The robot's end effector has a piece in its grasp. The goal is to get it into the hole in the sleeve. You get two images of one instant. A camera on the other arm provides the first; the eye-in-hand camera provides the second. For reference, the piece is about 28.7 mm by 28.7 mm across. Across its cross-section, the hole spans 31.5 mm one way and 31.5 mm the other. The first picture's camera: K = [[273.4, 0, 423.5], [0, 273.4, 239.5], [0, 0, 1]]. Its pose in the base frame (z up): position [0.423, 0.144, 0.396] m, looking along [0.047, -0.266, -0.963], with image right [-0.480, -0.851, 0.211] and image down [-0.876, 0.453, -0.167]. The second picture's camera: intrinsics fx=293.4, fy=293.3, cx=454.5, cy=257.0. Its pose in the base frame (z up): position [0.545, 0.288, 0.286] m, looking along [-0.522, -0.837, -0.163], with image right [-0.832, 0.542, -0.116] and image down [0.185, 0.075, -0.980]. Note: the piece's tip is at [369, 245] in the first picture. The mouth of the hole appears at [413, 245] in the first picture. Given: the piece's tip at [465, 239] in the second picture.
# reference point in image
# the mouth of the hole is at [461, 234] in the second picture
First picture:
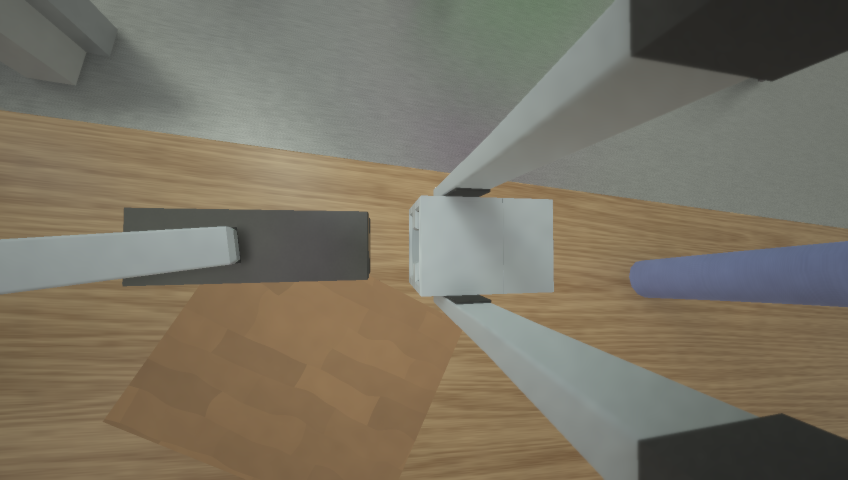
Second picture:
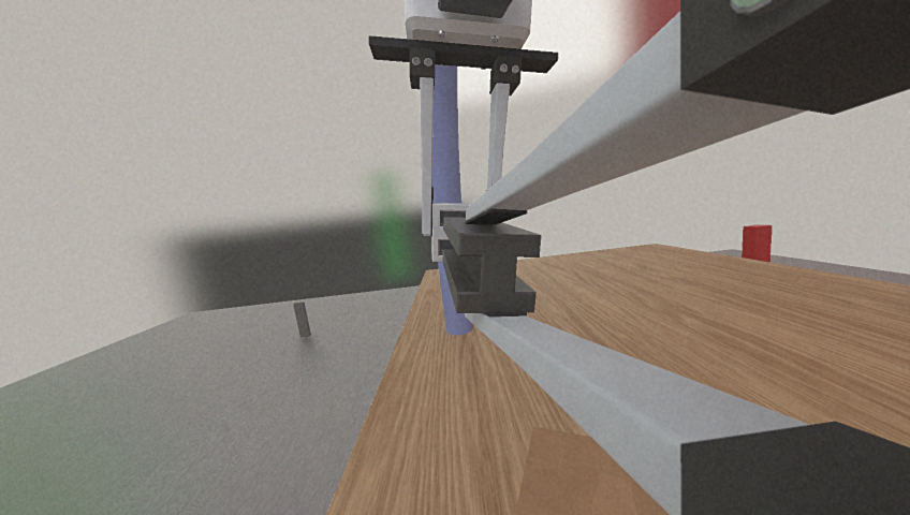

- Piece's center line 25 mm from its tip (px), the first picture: [313, 245]
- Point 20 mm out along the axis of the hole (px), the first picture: [371, 245]
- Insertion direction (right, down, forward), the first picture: [0.99, 0.00, 0.17]
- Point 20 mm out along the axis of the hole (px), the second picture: [465, 237]
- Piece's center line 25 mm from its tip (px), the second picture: [471, 246]
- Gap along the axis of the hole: 21 mm
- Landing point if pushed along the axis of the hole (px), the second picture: [461, 235]
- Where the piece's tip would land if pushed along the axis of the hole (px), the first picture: [413, 245]
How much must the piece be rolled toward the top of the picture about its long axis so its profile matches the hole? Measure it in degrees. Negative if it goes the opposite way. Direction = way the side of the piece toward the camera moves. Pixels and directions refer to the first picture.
0.0
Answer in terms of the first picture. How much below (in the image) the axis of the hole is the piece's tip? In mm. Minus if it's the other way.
0
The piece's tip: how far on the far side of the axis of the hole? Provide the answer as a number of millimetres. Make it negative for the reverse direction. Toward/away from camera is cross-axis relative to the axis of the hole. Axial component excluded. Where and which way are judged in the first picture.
1
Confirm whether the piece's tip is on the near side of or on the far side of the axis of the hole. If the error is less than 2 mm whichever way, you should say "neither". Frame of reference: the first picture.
neither
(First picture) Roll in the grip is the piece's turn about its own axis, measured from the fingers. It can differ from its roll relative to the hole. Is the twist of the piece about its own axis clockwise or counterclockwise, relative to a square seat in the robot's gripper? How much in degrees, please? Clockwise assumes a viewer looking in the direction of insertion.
0.1° clockwise
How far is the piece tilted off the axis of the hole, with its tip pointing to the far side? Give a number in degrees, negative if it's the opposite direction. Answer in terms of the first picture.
0.2
